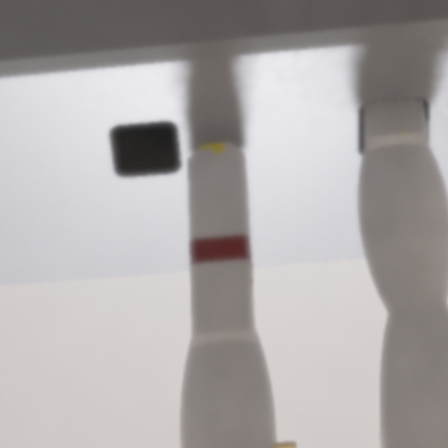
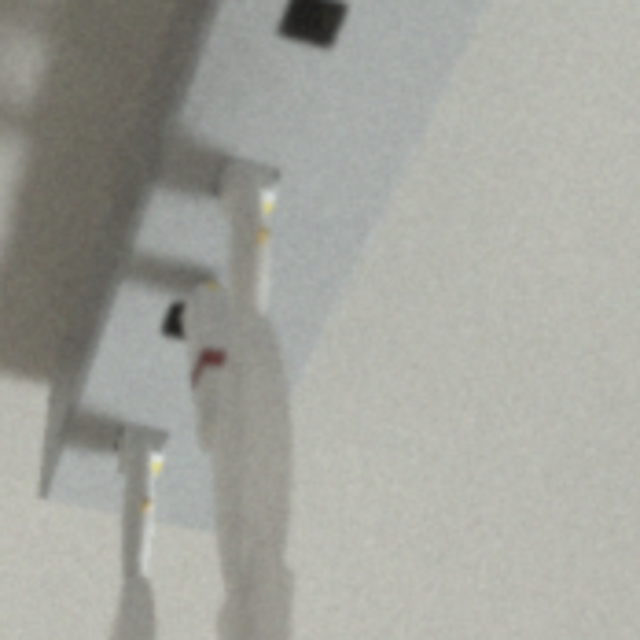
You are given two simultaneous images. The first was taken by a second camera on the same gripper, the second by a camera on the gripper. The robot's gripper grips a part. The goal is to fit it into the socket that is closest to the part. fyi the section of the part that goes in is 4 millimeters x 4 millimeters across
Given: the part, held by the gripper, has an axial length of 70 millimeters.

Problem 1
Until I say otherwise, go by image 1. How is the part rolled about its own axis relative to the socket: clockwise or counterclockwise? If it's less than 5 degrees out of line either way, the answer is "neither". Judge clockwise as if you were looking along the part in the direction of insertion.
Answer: neither
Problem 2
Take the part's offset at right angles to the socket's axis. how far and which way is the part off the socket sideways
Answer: 5.0 mm right
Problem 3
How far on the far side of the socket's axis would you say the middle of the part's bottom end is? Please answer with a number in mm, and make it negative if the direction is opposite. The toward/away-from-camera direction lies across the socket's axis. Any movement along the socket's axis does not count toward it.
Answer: -0.2
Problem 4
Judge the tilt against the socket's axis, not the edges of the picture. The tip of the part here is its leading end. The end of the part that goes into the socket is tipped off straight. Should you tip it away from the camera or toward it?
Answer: away
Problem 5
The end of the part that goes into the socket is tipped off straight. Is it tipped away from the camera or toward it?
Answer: toward
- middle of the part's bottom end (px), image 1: (217, 154)
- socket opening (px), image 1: (145, 149)
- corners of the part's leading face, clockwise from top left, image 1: (200, 144), (231, 141), (233, 163), (203, 166)
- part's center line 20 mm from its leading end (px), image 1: (226, 386)
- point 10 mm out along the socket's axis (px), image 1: (145, 247)
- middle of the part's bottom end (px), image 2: (206, 292)
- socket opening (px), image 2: (189, 323)
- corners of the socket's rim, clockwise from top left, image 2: (172, 301), (219, 311), (205, 344), (159, 334)
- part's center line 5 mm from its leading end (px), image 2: (212, 331)
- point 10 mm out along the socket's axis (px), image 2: (187, 401)
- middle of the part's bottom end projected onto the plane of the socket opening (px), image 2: (206, 285)
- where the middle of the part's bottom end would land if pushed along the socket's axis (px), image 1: (217, 145)
